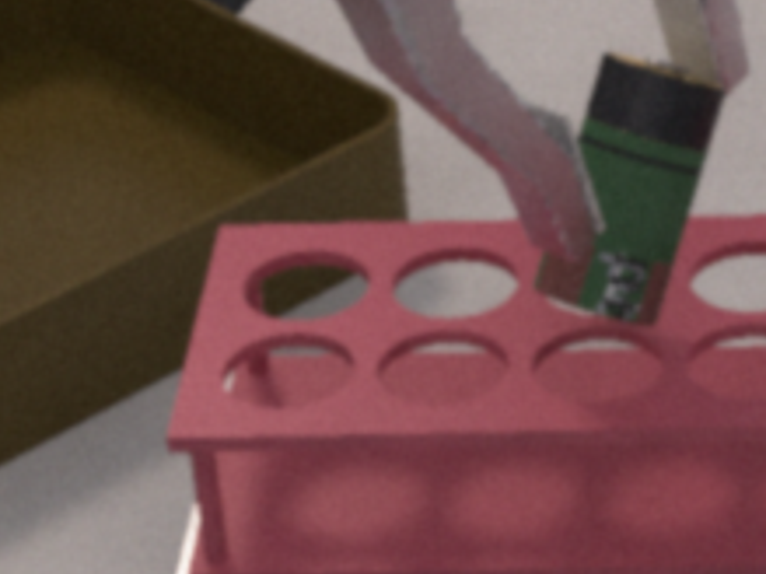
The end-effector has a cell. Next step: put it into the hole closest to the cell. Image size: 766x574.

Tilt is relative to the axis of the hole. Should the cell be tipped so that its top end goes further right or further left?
left

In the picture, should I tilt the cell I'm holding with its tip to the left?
No

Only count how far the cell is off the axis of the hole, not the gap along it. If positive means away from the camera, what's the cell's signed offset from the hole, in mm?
+6.9 mm

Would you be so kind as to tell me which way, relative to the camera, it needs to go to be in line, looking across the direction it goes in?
Toward the camera

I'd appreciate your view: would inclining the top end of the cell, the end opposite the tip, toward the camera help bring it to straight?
Yes

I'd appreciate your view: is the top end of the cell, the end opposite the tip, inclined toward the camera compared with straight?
No

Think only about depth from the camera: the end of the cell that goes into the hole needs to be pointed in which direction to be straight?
Away from the camera
